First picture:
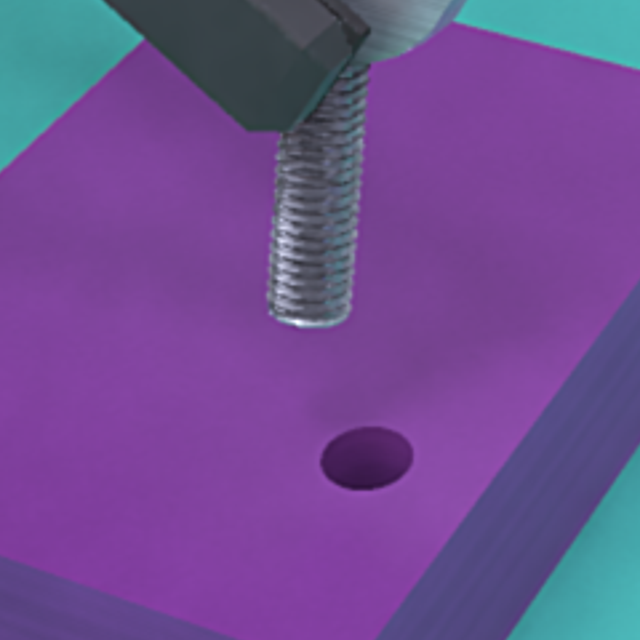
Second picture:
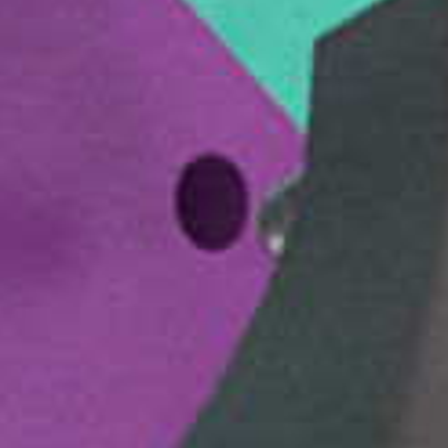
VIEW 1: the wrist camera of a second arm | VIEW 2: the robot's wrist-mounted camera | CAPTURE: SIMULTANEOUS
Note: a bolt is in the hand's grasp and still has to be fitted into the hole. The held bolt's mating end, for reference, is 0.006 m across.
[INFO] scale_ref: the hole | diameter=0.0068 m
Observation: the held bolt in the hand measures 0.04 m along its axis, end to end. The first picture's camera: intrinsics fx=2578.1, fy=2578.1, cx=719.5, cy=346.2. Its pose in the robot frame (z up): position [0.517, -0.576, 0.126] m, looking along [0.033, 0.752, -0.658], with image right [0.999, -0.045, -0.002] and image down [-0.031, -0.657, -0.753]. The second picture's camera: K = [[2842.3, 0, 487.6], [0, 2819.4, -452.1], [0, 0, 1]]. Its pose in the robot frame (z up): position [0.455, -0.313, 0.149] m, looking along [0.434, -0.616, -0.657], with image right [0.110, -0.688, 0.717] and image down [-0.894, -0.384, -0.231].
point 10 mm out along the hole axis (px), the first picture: (354, 355)
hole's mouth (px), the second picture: (212, 202)
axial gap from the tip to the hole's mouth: 11.9 mm
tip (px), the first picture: (308, 311)
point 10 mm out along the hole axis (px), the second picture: (310, 190)
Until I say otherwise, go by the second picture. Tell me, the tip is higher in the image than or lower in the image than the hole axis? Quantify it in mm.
lower, 2.2 mm
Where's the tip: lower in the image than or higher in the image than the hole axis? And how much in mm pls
lower, 2.2 mm
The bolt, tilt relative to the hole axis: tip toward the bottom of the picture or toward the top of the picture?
down
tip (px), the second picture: (293, 226)
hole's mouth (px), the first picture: (367, 458)
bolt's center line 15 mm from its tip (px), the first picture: (323, 113)
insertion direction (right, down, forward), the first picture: [0.00, 0.75, 0.66]
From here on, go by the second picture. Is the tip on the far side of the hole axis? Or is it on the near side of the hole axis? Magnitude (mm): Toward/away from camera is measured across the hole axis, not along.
near side, 3.6 mm
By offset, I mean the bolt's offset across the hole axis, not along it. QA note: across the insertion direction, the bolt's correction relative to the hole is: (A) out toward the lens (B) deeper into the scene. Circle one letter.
B
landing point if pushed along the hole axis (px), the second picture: (175, 239)
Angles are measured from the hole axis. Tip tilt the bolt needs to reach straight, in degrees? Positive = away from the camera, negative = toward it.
-12°
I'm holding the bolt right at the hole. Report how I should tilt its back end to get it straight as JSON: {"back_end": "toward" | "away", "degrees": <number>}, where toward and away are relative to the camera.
{"back_end": "away", "degrees": 12}
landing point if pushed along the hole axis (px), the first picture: (325, 434)
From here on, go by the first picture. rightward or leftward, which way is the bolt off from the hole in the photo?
leftward
